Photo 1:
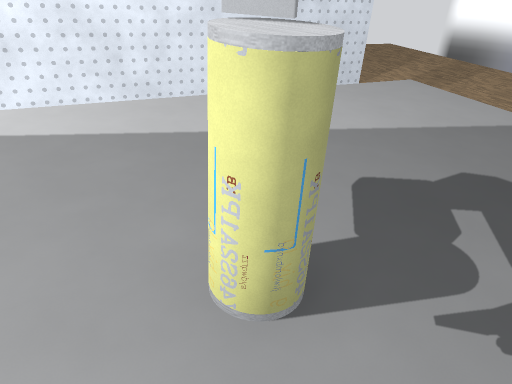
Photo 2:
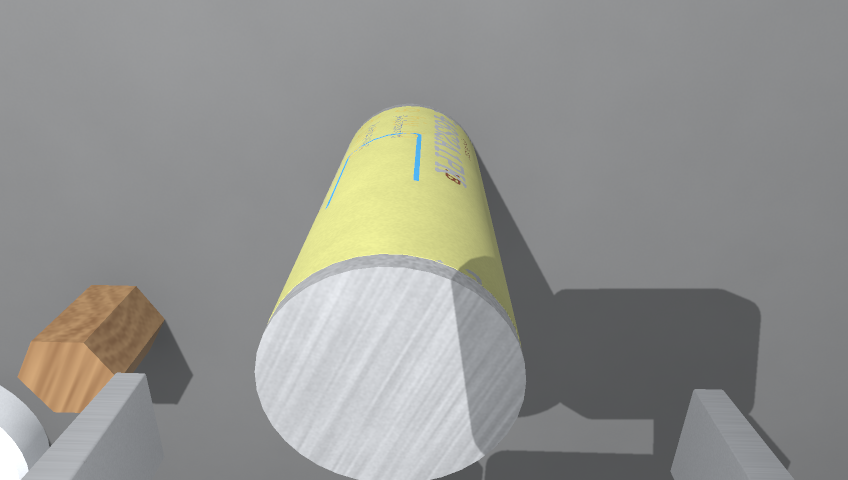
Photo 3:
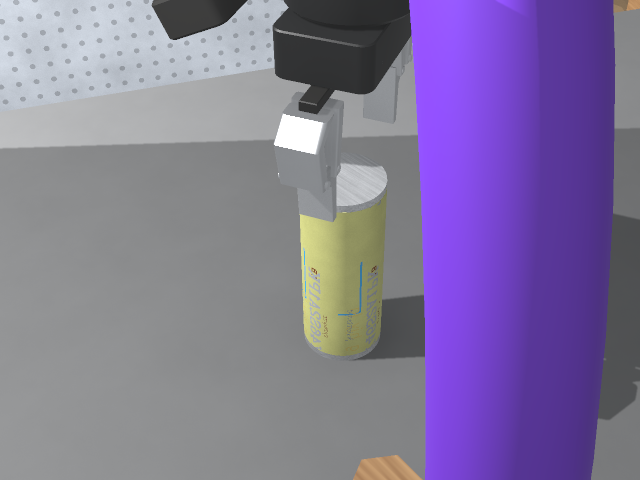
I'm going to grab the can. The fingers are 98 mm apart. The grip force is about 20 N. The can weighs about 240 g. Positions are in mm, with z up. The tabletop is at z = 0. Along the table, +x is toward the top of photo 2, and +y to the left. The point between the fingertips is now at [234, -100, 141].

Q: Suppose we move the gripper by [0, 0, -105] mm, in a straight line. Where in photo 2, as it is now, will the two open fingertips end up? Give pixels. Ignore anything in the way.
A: [284, 206] and [564, 214]

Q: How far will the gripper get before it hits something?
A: About 81 mm

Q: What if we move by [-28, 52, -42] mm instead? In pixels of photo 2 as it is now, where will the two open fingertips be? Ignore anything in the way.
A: [51, 388] and [409, 398]

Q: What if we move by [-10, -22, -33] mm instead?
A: [311, 354] and [712, 365]

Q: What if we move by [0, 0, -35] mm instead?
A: [218, 314] and [624, 325]

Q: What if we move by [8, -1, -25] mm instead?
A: [200, 309] and [646, 321]
